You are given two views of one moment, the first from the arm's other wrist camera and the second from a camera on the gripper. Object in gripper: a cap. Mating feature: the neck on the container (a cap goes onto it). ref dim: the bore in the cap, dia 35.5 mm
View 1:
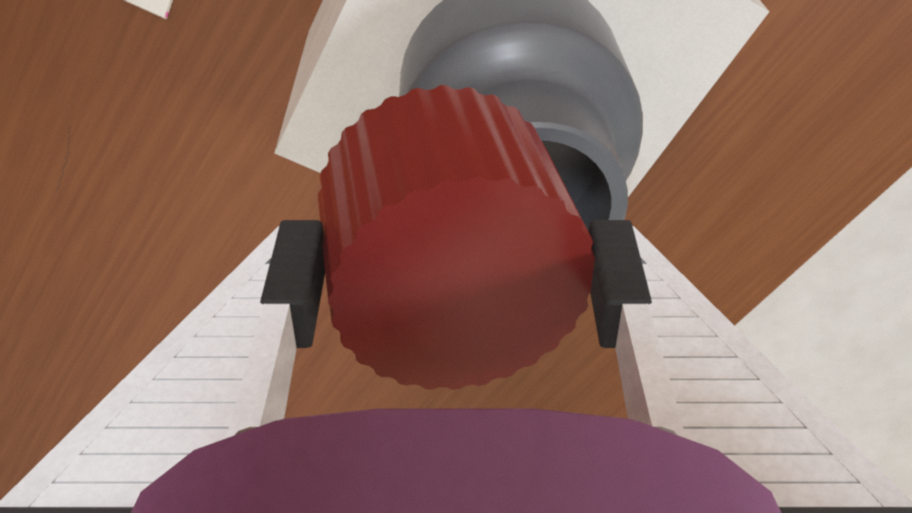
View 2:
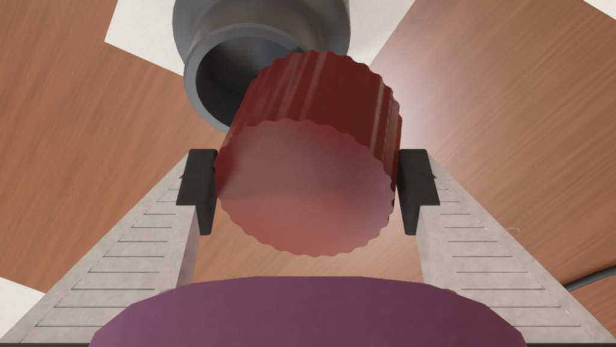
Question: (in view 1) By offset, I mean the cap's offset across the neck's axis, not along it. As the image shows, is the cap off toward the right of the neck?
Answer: No
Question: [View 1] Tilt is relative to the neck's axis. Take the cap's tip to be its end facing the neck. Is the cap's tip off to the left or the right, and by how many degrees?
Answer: The left, 9°
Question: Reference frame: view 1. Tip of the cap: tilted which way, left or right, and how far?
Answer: 9° to the left
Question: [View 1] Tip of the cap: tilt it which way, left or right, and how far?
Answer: 9° to the right
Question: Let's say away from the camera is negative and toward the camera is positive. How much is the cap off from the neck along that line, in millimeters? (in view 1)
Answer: +8.3 mm
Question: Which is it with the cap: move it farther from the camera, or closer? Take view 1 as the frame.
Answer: Move it farther from the camera, 8.3 mm.
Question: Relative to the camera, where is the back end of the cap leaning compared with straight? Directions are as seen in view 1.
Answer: Away from the camera
